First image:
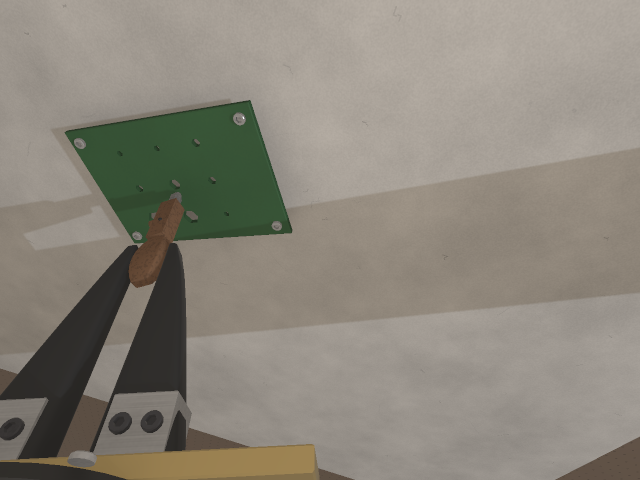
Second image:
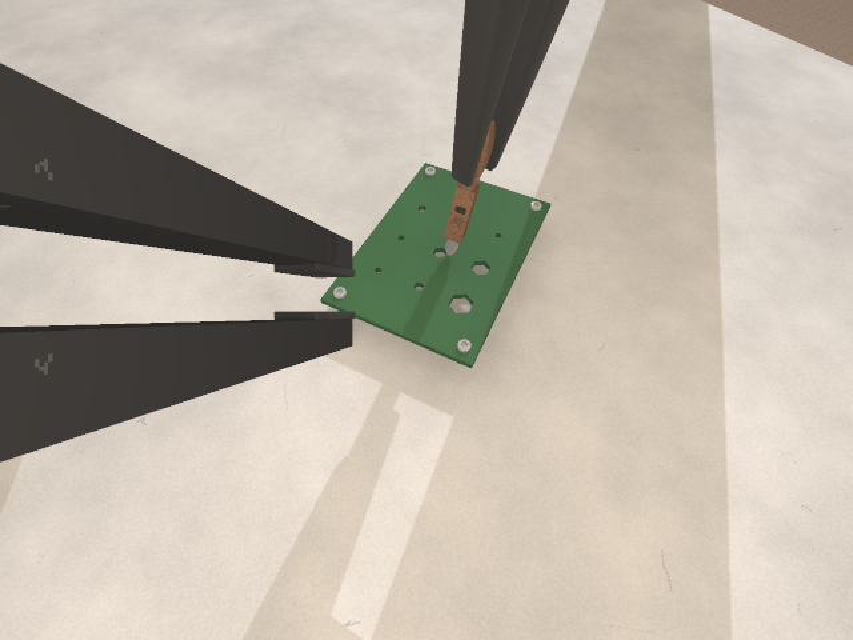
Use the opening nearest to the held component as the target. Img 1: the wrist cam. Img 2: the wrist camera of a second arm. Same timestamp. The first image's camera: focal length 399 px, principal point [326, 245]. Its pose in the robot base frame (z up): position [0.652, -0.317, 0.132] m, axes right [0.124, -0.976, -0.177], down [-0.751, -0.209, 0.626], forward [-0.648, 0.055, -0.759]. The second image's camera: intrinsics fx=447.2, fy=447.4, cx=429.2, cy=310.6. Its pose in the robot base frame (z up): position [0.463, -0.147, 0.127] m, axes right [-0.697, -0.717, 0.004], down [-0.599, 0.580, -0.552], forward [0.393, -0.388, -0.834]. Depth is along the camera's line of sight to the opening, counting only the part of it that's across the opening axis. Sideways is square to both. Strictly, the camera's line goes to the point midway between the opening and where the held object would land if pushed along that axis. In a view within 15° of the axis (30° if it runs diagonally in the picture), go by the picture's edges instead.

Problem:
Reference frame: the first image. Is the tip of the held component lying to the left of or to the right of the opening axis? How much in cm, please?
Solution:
0.4 cm right
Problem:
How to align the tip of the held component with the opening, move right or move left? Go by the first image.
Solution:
left
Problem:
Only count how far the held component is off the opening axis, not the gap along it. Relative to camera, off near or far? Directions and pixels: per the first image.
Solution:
Far
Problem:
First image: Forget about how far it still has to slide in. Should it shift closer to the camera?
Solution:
Yes
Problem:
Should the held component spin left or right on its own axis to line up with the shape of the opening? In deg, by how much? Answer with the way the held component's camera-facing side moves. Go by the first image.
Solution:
Hard to tell from this view: probably between 4 degrees left and 24 degrees right. I'd look again from closer, or from another side.
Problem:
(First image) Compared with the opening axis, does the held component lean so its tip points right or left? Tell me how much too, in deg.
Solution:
11 degrees left
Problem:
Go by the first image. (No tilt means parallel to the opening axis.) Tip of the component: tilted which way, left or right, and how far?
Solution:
11° to the left
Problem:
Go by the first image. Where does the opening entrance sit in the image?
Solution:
[174, 184]
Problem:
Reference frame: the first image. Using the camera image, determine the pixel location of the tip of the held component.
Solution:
[178, 193]
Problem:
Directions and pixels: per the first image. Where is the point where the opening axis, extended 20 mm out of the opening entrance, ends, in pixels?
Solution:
[152, 209]
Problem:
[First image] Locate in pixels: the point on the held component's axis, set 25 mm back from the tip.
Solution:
[163, 228]
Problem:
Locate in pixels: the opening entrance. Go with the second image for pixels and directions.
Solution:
[440, 252]
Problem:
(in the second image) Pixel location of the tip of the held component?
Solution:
[449, 253]
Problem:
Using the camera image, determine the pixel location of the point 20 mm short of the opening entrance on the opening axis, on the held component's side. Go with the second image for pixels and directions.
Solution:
[441, 216]
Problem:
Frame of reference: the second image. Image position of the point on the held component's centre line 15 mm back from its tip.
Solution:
[458, 224]
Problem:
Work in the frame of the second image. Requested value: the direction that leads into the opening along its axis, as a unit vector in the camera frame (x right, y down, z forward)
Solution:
[0.00, 0.55, 0.83]
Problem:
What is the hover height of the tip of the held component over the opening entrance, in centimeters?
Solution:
0.1
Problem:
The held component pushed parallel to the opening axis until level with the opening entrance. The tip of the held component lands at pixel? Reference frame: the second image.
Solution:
[449, 255]
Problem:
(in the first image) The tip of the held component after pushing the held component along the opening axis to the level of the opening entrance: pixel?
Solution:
[179, 192]
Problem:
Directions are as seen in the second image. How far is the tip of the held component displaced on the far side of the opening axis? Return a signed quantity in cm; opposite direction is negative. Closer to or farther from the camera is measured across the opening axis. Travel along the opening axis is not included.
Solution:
-0.1
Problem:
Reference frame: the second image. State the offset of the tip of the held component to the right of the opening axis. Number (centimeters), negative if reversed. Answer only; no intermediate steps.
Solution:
0.4
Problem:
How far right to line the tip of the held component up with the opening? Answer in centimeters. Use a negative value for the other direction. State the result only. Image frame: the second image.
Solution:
-0.4
